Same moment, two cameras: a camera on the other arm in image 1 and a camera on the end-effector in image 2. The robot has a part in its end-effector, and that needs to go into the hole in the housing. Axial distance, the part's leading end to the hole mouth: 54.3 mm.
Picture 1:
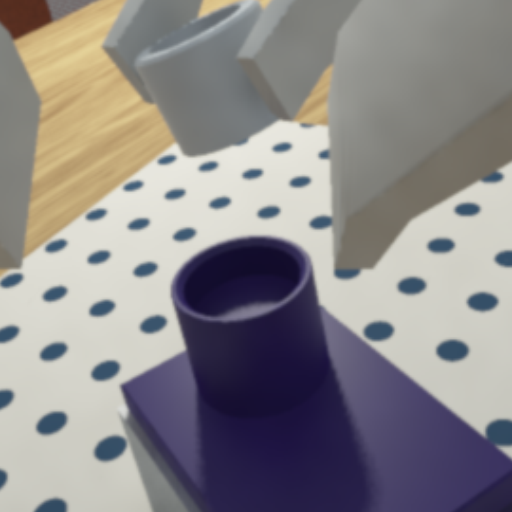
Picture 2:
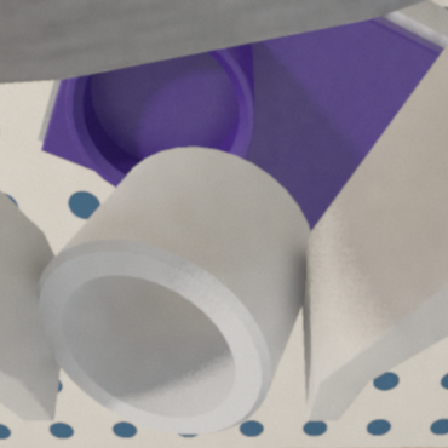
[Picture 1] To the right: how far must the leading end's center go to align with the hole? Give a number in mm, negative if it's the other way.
-10
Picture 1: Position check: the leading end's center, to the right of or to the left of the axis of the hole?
right
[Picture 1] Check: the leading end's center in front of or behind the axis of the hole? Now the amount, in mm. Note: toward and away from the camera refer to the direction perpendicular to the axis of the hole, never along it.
in front, 9 mm
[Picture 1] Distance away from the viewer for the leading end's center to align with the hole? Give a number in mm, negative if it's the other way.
9
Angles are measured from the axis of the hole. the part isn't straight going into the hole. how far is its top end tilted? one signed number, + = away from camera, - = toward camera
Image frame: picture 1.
+10°
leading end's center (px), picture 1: [242, 121]
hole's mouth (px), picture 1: [240, 275]
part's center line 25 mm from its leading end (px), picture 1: [199, 38]
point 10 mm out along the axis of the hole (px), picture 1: [234, 247]
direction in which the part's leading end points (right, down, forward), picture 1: [0.44, 0.85, 0.28]
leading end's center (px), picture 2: [211, 245]
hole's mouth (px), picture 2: [160, 119]
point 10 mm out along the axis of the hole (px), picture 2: [156, 137]
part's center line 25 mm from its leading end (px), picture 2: [154, 339]
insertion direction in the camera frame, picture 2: [0.00, -0.63, 0.78]
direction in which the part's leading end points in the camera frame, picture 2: [0.30, -0.63, 0.71]
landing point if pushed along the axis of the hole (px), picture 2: [219, 119]
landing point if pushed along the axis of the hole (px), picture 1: [277, 284]
